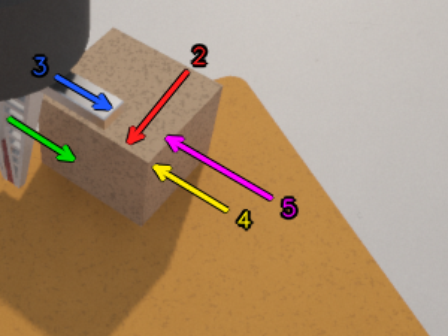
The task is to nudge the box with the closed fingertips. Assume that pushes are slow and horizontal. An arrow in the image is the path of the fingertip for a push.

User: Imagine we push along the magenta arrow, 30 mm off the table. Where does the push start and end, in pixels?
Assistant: From (270, 197) to (168, 138)

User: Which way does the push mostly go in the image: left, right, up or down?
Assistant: left

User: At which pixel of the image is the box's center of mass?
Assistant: (127, 126)

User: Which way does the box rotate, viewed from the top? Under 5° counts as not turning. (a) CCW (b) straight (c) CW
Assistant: b
